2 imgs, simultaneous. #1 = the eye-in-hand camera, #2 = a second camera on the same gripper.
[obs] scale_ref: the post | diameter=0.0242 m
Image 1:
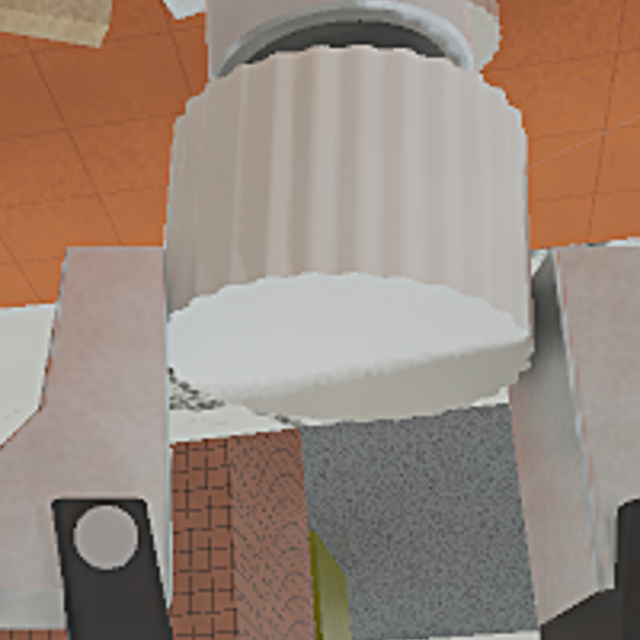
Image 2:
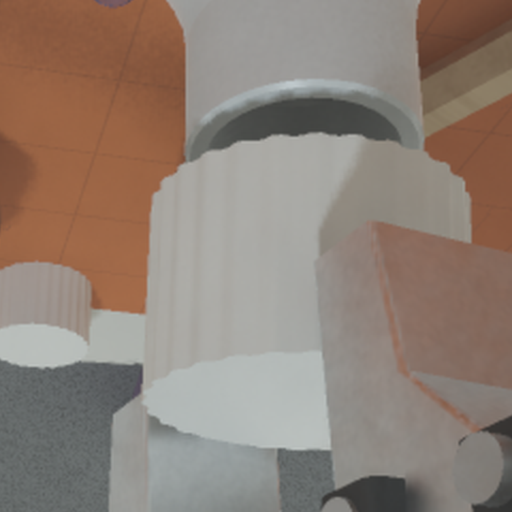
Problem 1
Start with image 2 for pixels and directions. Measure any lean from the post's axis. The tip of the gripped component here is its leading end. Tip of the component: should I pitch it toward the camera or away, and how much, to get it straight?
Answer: Away, 5°

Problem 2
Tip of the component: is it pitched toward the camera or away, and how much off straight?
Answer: Toward, 5°

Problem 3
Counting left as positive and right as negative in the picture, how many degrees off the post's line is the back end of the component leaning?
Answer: 2°

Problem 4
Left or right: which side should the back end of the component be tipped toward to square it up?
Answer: Right
